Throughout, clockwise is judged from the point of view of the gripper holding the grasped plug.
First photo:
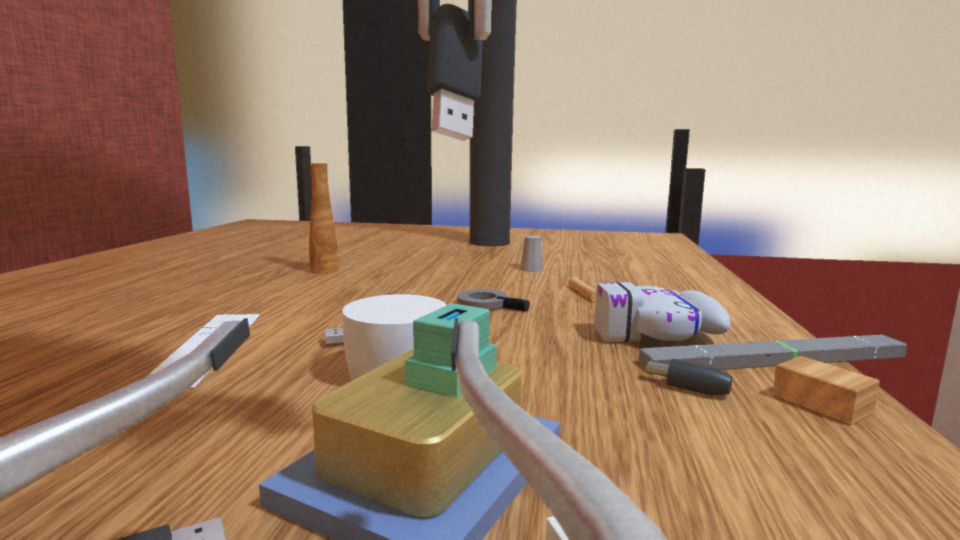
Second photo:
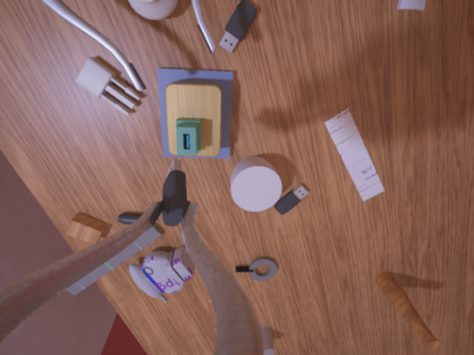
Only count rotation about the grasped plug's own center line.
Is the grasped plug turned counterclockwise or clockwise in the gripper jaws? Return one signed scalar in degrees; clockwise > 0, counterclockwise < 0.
29
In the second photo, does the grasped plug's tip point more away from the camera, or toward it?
away
